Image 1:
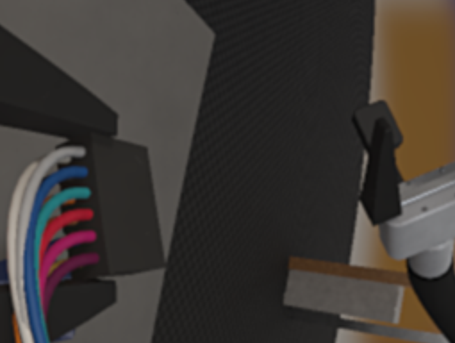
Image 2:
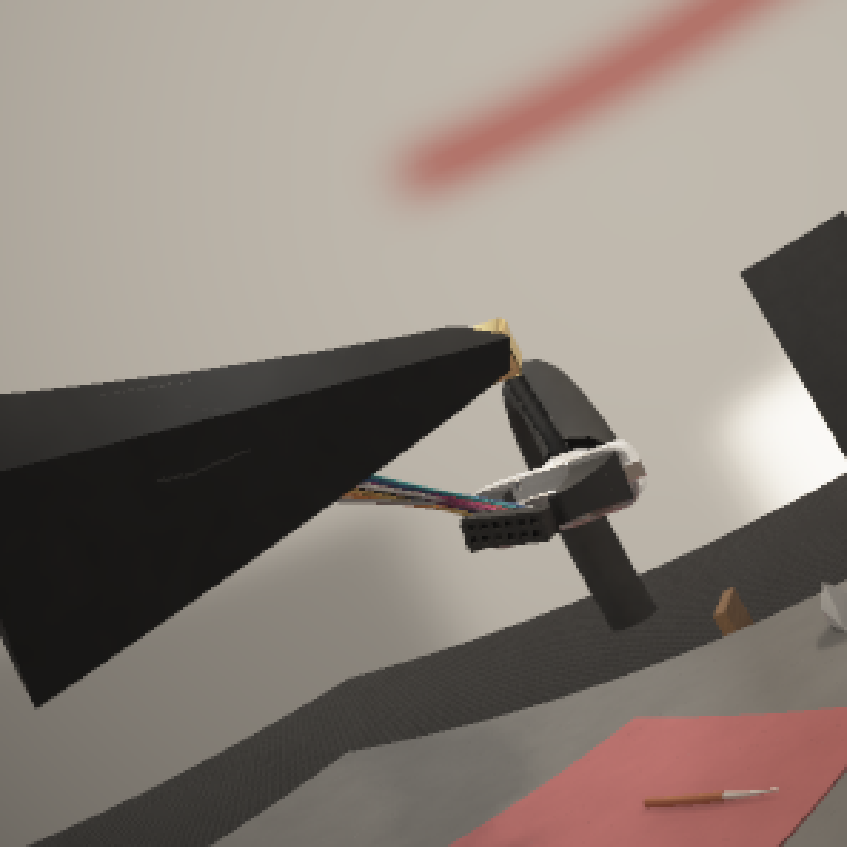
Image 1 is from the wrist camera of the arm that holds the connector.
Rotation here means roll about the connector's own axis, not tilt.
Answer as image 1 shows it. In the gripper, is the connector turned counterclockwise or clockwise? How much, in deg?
Counterclockwise, 11.3°
